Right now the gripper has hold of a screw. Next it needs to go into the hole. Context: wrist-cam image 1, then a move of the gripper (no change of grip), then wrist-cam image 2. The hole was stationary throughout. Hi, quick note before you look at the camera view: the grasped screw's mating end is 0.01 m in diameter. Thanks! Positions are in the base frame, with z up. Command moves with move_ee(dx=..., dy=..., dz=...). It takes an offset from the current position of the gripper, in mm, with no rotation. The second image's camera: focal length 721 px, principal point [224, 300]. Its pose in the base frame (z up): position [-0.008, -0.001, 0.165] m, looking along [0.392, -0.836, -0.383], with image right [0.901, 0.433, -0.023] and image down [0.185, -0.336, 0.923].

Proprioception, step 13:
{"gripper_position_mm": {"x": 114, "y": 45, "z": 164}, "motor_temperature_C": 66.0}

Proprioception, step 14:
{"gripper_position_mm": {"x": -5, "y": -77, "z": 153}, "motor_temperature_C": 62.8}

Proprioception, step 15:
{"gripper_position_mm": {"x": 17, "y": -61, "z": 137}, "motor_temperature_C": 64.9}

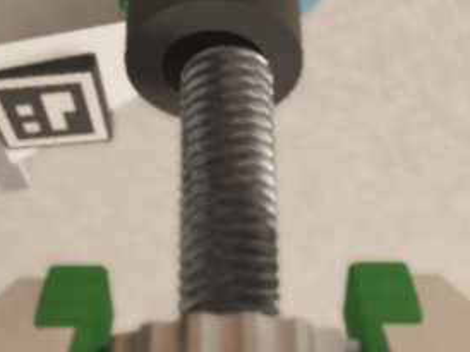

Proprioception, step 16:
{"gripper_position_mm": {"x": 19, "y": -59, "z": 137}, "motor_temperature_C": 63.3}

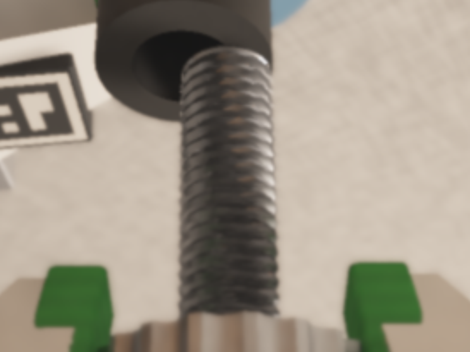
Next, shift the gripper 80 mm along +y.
move_ee(dx=0, dy=80, dz=0)
